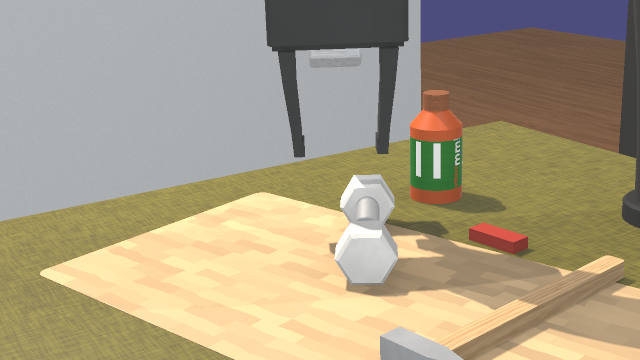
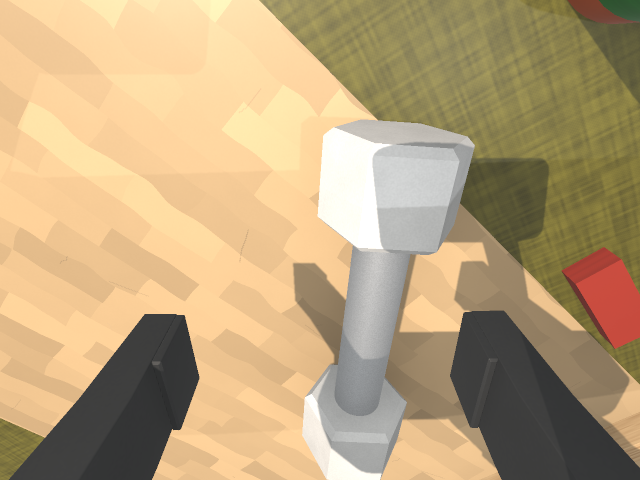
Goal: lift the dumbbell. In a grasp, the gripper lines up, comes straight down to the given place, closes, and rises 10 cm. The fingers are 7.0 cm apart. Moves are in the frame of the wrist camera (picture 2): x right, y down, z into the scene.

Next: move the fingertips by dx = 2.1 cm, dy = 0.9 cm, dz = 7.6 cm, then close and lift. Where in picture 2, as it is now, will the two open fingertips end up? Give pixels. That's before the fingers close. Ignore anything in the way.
(292, 320) and (439, 318)

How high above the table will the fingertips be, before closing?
2.1 cm

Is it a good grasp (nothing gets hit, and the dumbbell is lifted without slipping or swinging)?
Yes.
